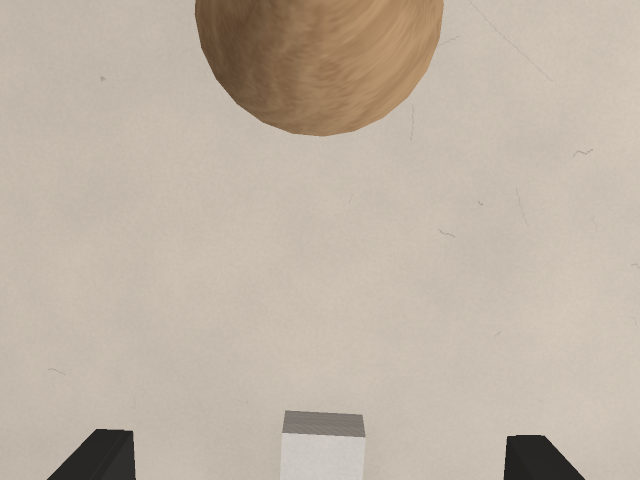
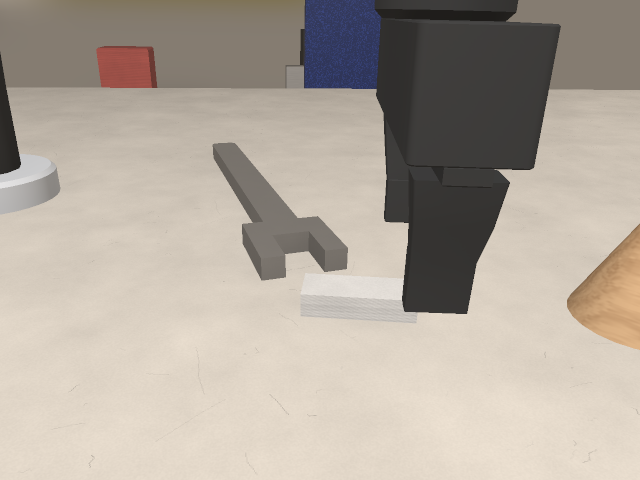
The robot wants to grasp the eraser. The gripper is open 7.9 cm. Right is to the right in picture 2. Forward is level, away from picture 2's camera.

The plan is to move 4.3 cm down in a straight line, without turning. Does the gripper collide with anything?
Yes.
